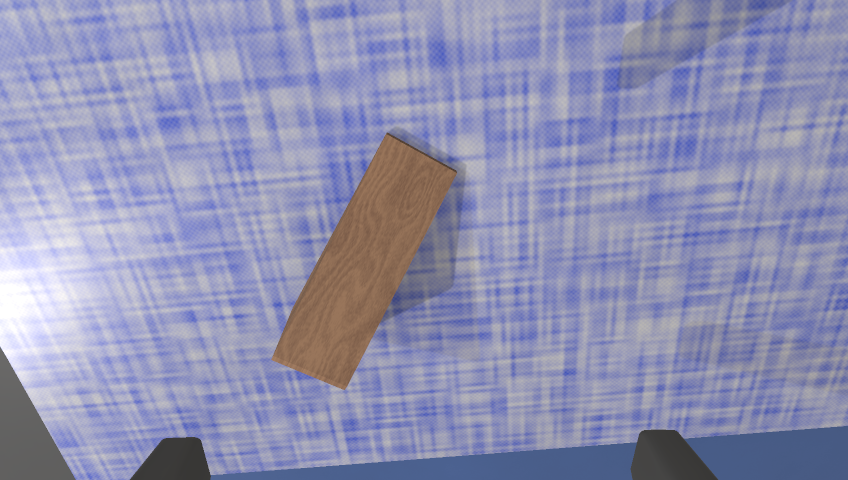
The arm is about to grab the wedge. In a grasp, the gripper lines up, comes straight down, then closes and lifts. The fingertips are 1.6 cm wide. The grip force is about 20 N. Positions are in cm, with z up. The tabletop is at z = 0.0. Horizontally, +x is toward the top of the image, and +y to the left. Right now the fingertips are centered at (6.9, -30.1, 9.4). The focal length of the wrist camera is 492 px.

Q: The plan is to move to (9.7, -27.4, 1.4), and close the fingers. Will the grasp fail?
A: Yes
